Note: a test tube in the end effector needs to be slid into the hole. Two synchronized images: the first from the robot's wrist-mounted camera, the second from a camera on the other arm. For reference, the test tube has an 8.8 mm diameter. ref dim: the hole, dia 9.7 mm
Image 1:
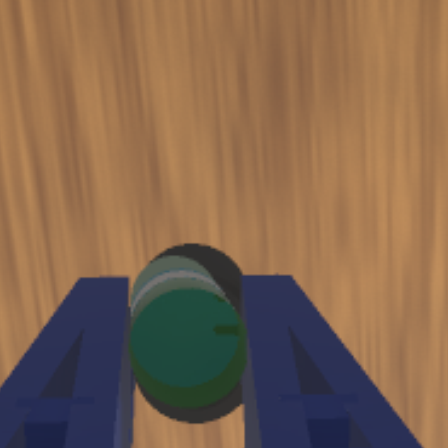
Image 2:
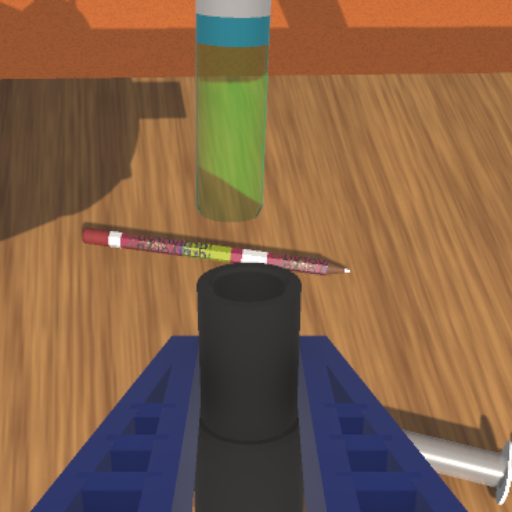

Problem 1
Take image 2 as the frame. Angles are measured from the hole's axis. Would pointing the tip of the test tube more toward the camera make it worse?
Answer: Yes
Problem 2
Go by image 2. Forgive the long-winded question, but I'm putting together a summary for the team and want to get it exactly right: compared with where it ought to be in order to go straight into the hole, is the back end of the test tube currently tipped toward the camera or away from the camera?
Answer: Away
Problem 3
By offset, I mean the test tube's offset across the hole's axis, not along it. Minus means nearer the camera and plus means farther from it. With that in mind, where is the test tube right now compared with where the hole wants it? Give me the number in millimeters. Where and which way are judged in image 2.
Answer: +7 mm
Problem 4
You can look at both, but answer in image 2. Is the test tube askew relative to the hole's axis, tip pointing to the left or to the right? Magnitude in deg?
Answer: 2° left
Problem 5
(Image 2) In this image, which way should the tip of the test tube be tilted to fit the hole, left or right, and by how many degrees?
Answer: Right, 2 degrees
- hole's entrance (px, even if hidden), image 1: (195, 361)
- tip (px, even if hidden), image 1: (173, 298)
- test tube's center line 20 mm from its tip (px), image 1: (179, 317)
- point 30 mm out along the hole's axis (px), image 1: (198, 416)
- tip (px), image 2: (229, 212)
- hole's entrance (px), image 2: (249, 283)
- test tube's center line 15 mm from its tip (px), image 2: (231, 95)
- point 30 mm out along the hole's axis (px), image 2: (249, 36)
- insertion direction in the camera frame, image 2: [0.00, 0.85, 0.52]
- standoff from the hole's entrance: 7 mm
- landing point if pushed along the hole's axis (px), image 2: (229, 260)
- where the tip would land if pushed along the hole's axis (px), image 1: (174, 291)
